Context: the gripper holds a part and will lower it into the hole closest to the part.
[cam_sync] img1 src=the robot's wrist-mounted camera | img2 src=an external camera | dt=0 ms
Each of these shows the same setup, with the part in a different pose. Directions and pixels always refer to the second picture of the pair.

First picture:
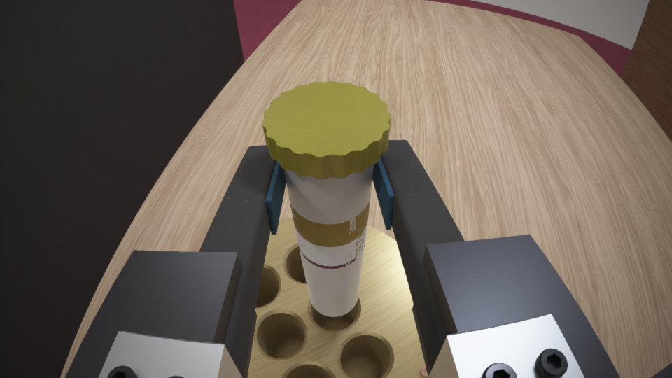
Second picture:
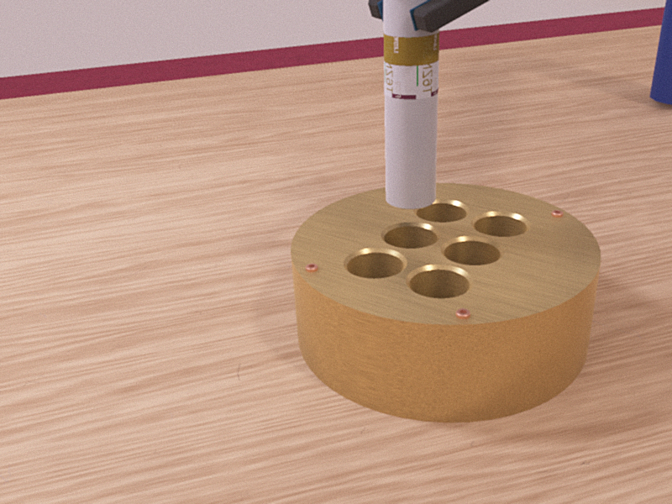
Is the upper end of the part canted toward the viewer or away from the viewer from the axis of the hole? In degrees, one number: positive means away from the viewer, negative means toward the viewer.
0.0

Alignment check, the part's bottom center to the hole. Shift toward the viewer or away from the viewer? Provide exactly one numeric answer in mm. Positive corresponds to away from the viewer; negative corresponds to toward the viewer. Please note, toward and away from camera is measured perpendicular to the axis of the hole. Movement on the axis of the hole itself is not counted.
0.0

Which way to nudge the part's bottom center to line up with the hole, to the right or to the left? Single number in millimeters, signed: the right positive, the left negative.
0.0
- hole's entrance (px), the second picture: x=410, y=234
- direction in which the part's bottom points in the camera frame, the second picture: [0.04, 0.88, 0.47]
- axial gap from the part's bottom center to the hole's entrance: 21.5 mm

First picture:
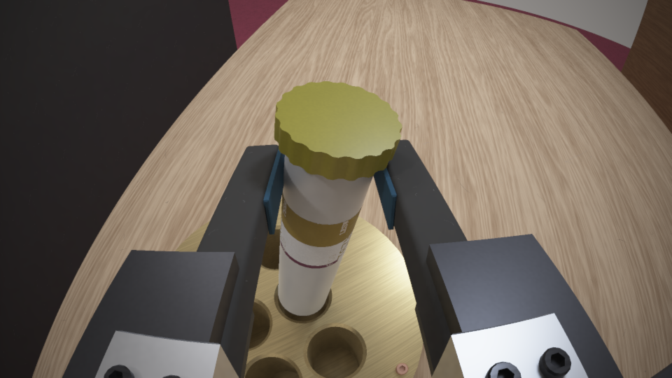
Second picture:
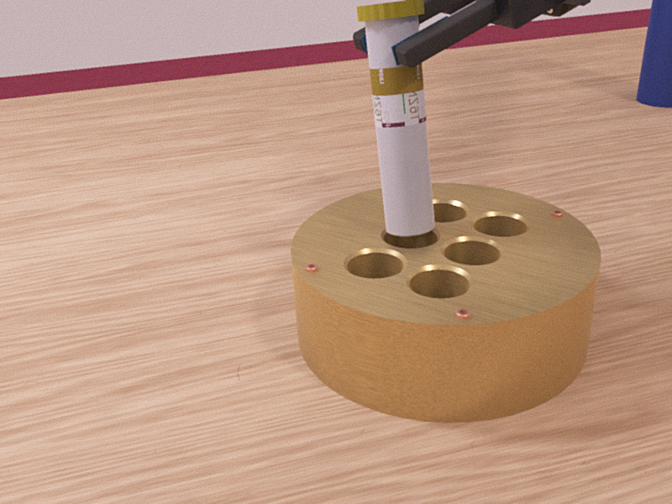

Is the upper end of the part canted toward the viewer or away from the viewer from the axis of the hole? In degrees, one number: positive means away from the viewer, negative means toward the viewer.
+8.7

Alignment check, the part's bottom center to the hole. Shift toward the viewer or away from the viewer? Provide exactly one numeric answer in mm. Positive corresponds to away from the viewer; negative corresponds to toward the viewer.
0.0

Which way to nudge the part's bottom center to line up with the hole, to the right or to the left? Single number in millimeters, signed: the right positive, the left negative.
0.0
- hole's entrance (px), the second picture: x=410, y=234
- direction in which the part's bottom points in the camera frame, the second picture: [0.12, 0.94, 0.32]
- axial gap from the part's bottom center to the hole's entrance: 3.4 mm

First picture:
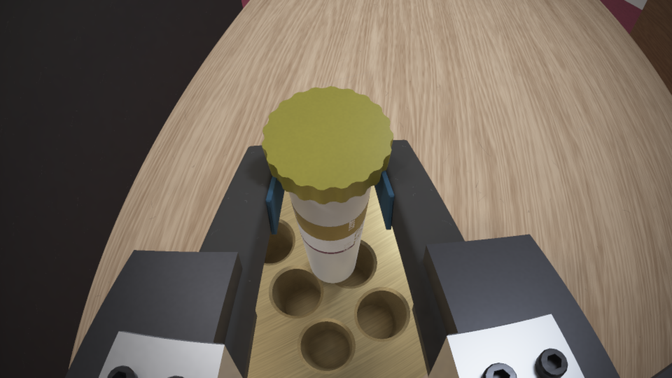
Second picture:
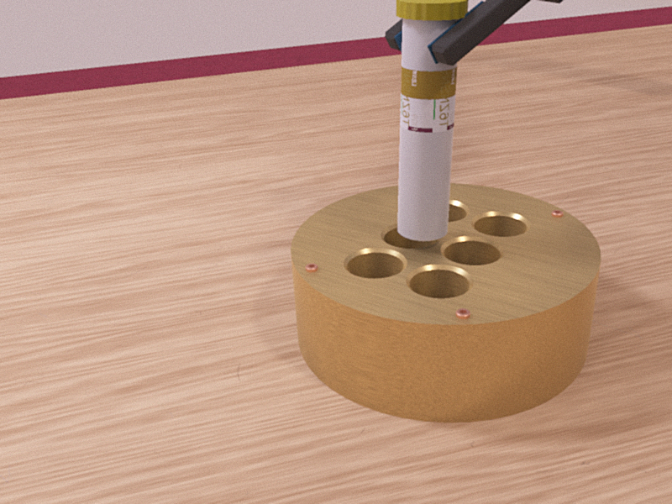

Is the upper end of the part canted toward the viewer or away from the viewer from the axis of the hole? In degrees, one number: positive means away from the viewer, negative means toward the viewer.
+1.6

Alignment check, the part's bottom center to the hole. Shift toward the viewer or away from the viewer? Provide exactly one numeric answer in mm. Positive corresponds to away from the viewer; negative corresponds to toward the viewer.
+8.5

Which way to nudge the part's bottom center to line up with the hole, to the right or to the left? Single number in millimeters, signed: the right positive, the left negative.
-6.6
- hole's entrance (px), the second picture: x=410, y=234
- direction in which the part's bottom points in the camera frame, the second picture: [0.02, 0.90, 0.44]
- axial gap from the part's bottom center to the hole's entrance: 6.2 mm

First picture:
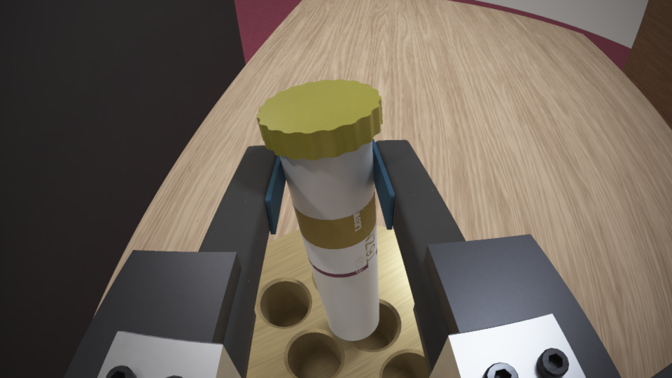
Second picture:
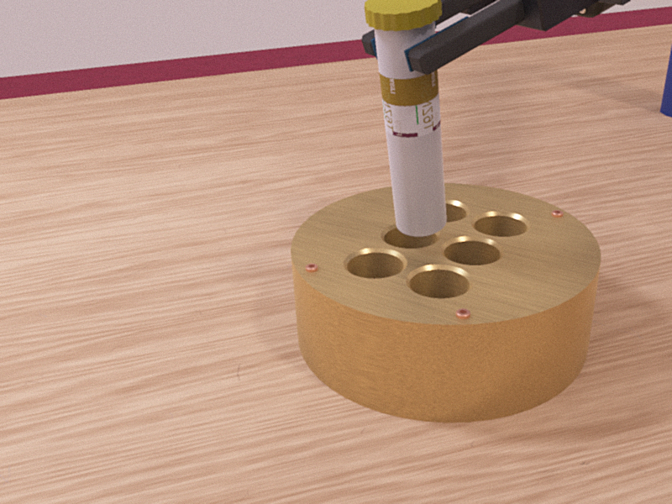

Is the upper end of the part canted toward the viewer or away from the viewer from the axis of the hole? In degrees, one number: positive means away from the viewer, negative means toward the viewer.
-10.0

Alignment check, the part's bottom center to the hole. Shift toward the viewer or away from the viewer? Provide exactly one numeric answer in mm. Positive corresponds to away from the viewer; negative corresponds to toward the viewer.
+9.7

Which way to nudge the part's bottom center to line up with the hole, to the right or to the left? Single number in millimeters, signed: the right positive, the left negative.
-5.9
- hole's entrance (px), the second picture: x=410, y=234
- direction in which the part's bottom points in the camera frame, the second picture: [0.14, 0.79, 0.60]
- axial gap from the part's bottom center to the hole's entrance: 12.1 mm

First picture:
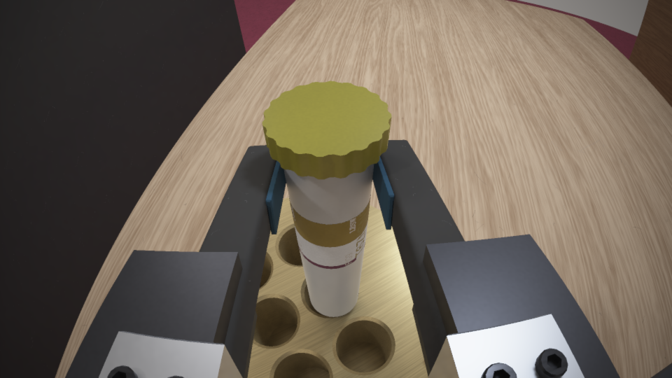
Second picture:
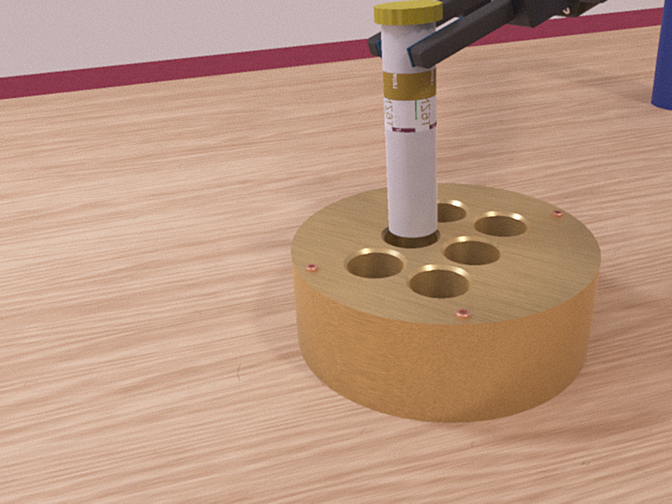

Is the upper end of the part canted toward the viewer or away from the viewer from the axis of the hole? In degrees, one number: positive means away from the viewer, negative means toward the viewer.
+2.4

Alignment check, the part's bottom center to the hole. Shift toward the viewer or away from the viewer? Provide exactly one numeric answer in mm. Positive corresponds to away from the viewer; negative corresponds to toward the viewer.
-4.0

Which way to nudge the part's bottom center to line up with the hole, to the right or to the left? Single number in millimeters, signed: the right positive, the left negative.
-1.5
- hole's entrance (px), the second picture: x=410, y=234
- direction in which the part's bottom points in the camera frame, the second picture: [0.07, 0.90, 0.43]
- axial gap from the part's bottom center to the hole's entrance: 1.8 mm
